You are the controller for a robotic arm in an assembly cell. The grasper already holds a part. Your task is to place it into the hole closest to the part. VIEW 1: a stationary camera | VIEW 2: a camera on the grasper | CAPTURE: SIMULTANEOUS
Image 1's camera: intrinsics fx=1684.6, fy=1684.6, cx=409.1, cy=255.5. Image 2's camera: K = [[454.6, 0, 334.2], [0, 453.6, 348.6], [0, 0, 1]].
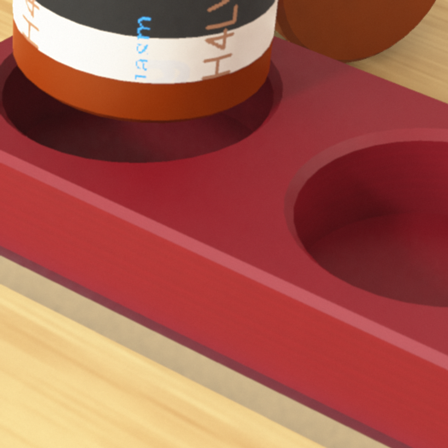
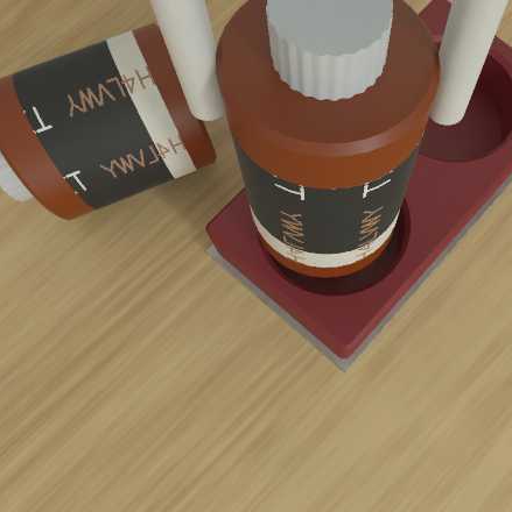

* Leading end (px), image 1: (142, 59)
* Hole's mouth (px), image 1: (139, 84)
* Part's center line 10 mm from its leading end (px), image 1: (145, 20)
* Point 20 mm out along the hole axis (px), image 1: (137, 4)
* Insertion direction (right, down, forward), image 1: [-0.07, 0.81, 0.59]
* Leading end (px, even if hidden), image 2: (325, 214)
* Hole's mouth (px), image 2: (333, 221)
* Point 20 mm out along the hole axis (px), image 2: (334, 197)
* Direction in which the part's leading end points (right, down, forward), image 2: [-0.03, 0.26, 0.97]
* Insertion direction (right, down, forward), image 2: [-0.02, 0.18, 0.98]
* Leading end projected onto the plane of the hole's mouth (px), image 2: (325, 219)
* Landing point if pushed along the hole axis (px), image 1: (142, 76)

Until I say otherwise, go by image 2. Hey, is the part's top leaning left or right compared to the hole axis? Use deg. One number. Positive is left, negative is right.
-1

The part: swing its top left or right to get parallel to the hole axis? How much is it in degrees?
Left, 1°

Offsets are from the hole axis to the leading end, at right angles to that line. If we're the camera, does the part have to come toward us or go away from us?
toward us

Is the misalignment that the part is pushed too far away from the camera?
Yes

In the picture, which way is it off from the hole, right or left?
left

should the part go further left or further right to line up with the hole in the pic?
further right

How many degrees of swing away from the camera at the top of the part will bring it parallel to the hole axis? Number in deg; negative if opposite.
-4

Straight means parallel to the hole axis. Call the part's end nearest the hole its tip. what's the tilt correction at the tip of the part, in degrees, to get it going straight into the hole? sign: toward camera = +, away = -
-4°

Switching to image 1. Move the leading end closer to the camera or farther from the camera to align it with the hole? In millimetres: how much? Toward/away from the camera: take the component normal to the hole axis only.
Closer, 3.6 mm

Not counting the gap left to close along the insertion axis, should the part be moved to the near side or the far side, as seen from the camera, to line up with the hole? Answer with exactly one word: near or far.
near
